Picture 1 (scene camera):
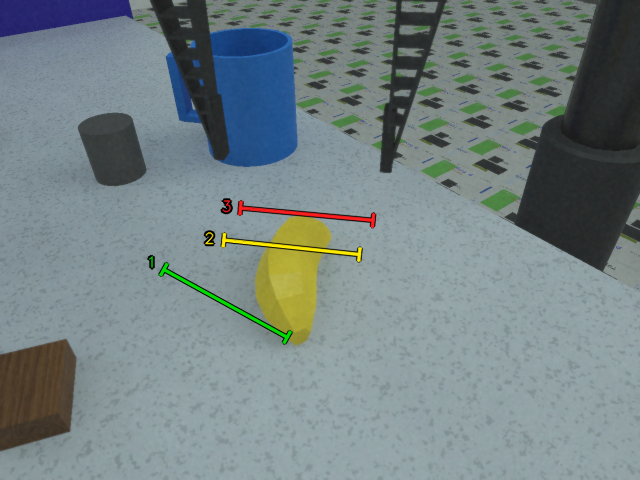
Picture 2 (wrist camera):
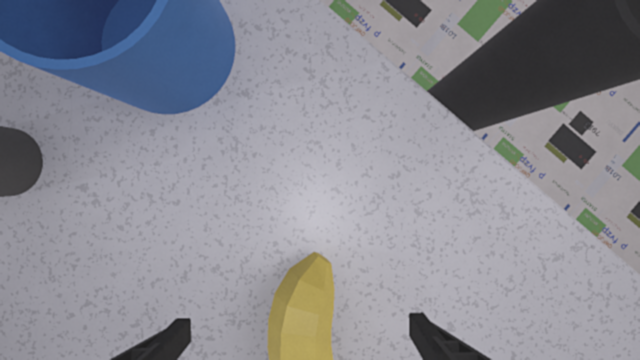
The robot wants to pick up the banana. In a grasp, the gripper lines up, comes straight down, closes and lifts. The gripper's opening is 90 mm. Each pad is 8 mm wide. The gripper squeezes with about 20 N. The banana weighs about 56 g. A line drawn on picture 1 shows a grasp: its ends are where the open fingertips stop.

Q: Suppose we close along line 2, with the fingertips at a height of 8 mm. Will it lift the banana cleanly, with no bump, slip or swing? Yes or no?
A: Yes
